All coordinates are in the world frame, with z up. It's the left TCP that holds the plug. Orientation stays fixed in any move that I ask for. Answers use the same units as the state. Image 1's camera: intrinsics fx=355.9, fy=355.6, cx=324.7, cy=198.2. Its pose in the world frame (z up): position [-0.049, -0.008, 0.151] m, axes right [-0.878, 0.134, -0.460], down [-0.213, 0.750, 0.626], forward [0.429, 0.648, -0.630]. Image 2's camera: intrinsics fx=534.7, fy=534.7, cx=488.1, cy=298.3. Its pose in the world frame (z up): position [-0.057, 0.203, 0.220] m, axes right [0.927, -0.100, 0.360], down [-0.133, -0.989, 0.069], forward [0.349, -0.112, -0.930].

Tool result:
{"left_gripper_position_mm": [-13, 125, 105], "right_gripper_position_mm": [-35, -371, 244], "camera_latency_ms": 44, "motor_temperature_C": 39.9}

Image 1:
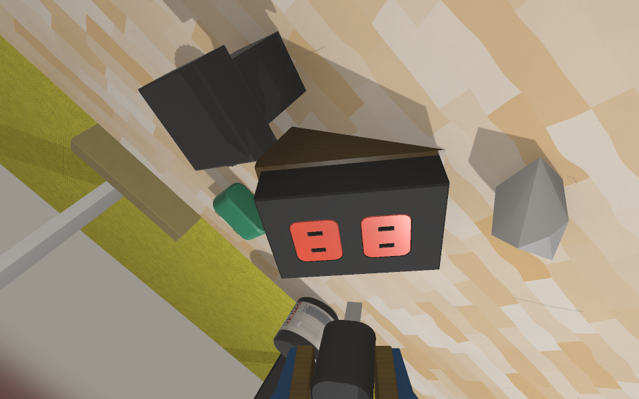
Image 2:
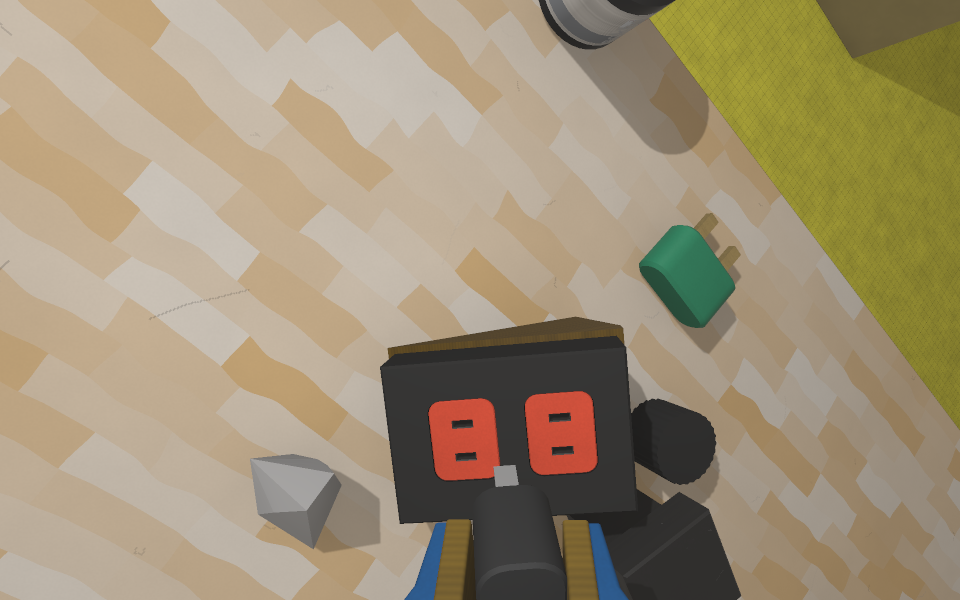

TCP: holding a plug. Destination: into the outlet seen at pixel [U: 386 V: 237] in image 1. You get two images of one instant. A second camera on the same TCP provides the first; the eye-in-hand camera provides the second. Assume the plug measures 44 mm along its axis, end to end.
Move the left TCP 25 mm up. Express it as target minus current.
[0, 0, 25]

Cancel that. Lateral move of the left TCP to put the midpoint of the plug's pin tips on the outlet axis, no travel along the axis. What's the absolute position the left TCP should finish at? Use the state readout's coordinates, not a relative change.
[-29, 123, 97]
